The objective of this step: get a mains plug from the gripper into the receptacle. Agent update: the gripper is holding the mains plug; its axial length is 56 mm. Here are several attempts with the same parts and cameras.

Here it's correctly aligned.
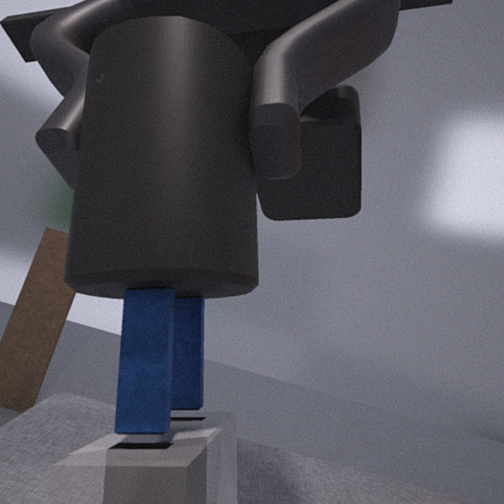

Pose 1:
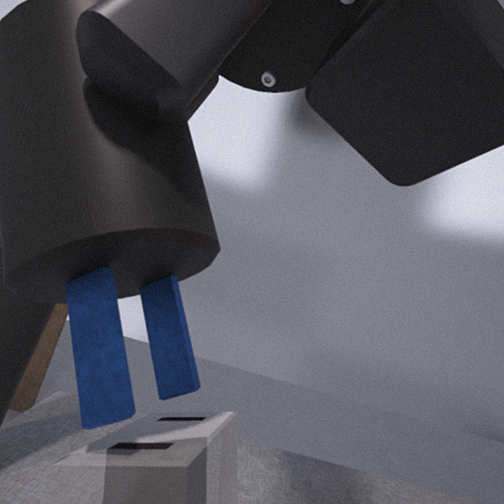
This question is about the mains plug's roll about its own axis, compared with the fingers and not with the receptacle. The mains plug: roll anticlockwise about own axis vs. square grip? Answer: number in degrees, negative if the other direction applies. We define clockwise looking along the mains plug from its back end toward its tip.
31
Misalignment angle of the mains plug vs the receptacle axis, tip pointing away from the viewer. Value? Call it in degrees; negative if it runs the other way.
-6
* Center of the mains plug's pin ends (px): (149, 407)
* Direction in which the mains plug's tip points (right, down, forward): [0.28, 0.92, -0.27]

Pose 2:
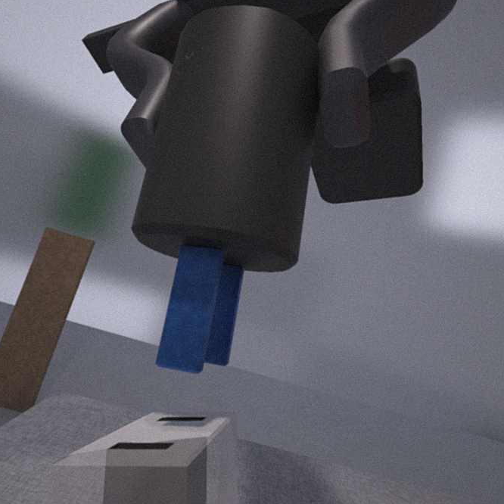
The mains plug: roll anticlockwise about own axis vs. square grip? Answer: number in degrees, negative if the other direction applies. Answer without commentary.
7
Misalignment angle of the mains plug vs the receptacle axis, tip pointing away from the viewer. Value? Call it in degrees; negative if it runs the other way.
3
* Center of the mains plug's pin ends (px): (195, 366)
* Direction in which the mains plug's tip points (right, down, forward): [-0.15, 0.96, -0.23]

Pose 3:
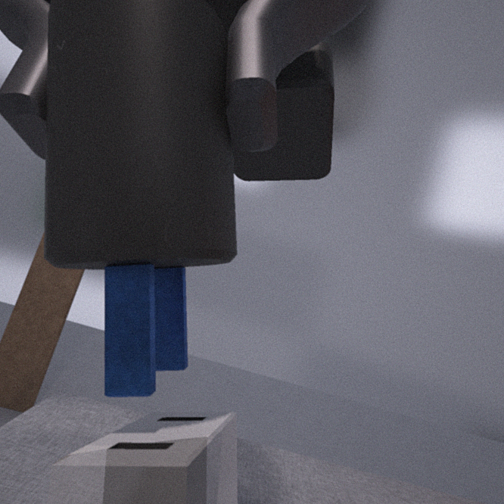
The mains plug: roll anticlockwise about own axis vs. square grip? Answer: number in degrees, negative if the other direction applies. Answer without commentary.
-4
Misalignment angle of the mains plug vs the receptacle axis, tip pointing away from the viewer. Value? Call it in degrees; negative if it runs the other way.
8
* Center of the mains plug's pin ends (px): (151, 381)
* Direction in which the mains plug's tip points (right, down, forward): [0.05, 0.99, -0.10]

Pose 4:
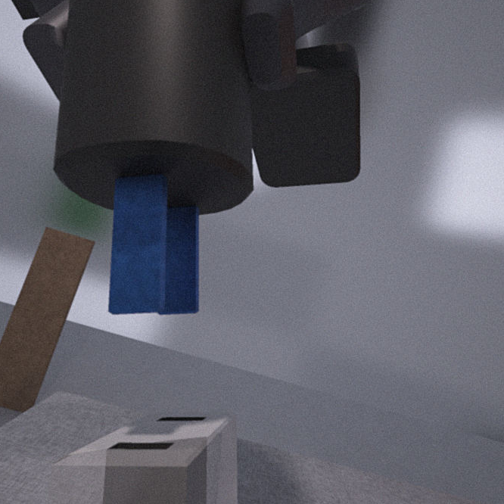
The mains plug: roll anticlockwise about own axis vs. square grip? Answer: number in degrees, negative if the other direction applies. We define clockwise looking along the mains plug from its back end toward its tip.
0
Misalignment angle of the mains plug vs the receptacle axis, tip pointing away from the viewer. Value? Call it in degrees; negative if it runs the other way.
2
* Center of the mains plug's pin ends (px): (159, 314)
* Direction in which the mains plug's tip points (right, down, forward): [0.04, 0.98, -0.21]

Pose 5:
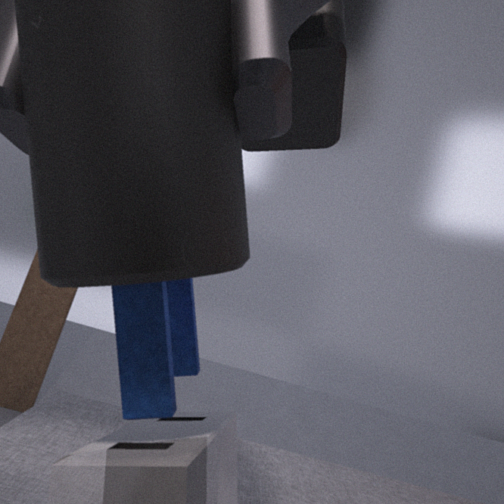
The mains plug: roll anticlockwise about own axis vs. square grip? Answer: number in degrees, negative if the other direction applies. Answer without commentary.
0
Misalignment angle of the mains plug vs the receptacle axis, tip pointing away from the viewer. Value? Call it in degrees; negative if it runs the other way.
15
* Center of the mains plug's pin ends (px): (167, 393)
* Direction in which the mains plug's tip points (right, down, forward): [0.08, 1.00, 0.03]

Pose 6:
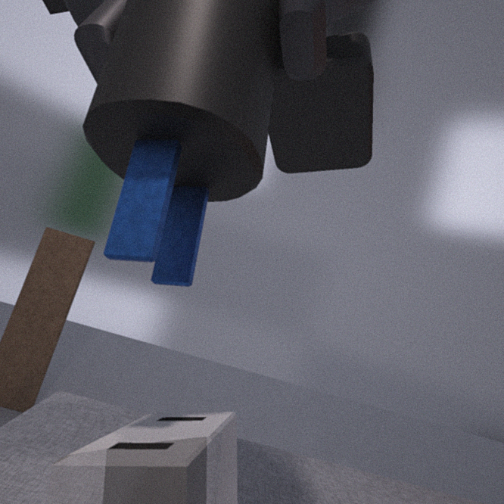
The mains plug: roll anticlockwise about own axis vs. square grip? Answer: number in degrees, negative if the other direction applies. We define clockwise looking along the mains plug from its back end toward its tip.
0
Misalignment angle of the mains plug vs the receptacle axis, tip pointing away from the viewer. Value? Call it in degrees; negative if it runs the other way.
-3
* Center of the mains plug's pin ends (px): (152, 274)
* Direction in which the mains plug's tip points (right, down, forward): [-0.10, 0.94, -0.34]

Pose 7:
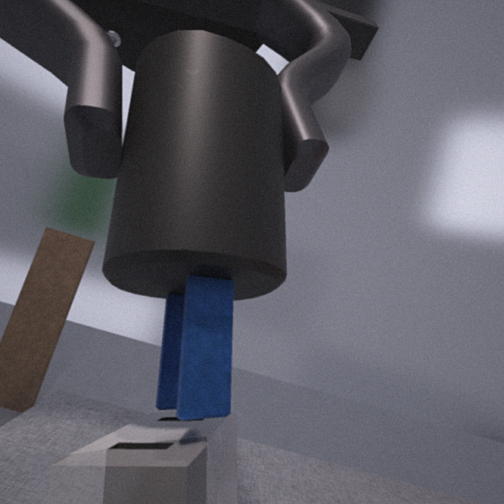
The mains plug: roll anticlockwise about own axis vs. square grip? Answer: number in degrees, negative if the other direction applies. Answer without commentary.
6
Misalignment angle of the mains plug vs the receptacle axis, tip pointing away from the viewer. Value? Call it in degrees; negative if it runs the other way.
-5
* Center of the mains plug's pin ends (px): (189, 413)
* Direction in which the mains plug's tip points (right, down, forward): [0.01, 0.94, -0.35]
